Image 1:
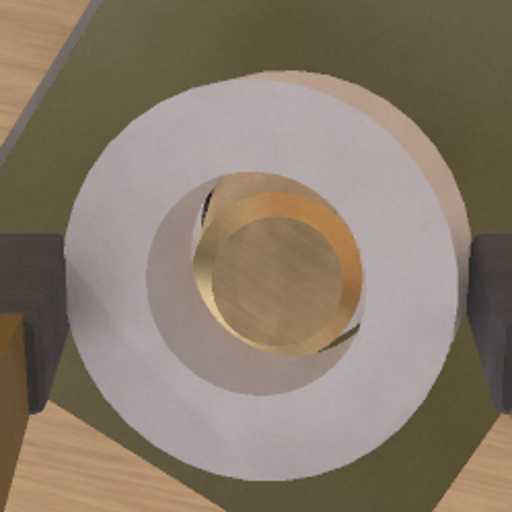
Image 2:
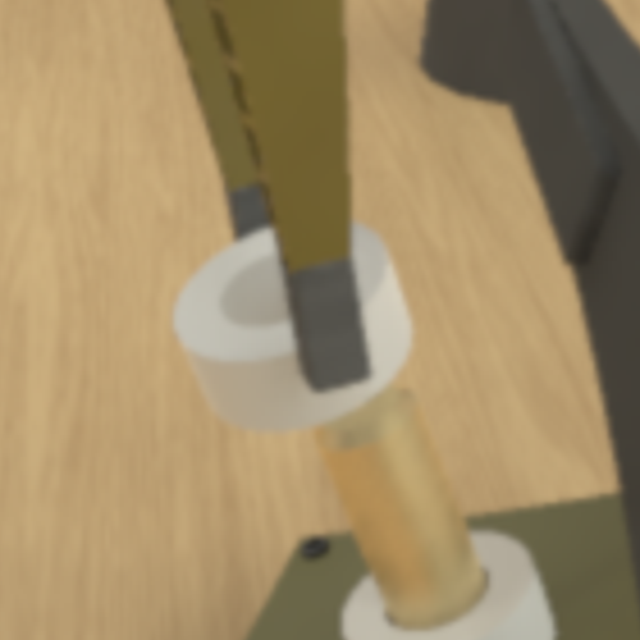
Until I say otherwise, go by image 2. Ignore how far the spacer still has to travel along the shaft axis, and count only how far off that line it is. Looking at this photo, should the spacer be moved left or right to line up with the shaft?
It should be moved right.
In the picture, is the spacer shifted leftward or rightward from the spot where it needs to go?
It's shifted leftward.
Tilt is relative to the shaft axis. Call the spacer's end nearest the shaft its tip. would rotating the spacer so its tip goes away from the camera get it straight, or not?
no
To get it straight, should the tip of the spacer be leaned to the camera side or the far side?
Lean it 12° to the camera side.
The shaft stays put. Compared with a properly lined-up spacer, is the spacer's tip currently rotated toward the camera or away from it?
The tip is rotated 12° away from the camera.
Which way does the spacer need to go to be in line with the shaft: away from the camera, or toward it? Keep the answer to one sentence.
It needs to go toward the camera.
